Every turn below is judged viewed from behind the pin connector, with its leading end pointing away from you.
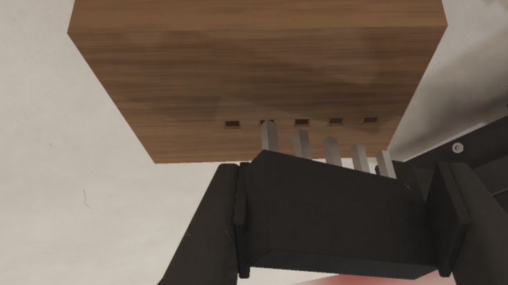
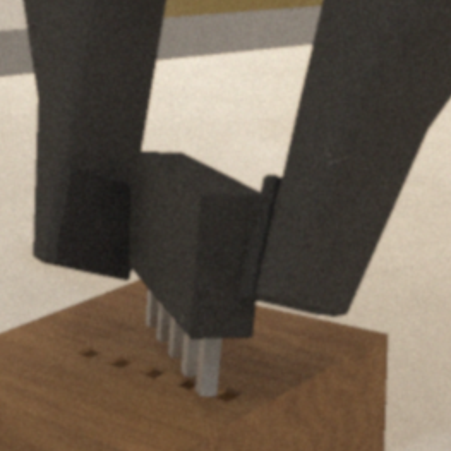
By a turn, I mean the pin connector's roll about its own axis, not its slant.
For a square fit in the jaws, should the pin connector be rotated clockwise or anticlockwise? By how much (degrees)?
anticlockwise, 31°

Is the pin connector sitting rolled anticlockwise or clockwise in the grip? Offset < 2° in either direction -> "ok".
clockwise
